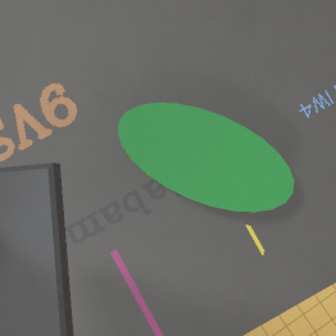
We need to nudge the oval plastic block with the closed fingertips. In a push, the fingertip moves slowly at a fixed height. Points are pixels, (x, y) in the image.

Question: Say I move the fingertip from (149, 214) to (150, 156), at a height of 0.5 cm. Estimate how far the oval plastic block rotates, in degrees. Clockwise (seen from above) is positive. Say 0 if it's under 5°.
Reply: 27
